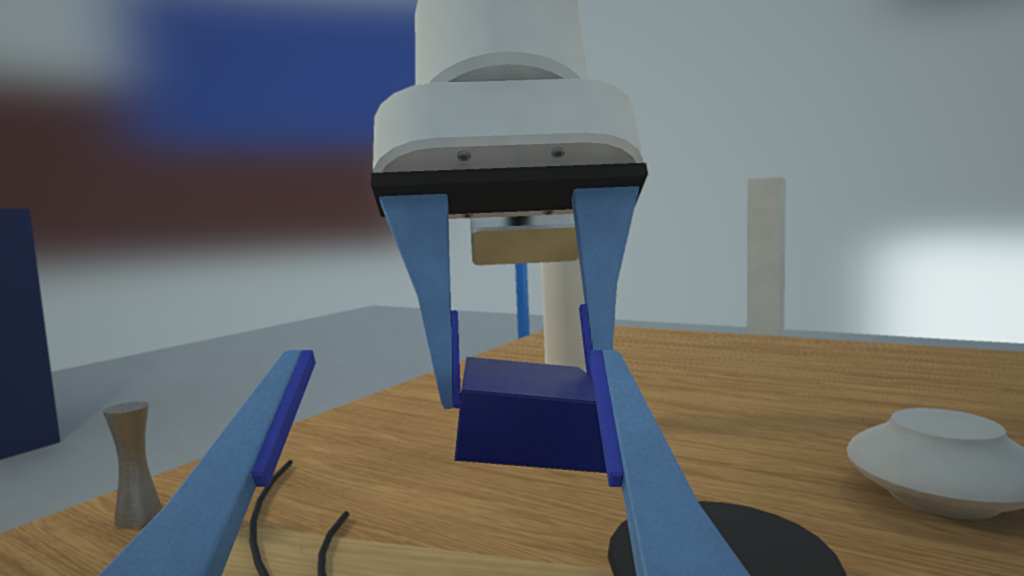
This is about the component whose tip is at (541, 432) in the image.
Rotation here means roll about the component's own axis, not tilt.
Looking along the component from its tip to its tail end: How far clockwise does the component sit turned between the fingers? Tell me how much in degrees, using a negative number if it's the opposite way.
8
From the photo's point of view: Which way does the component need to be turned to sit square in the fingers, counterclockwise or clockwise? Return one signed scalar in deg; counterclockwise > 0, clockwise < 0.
8
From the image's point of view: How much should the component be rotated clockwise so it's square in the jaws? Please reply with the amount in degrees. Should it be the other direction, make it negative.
-8
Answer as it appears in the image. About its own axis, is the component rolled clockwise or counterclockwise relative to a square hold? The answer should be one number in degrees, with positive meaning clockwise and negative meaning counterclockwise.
8
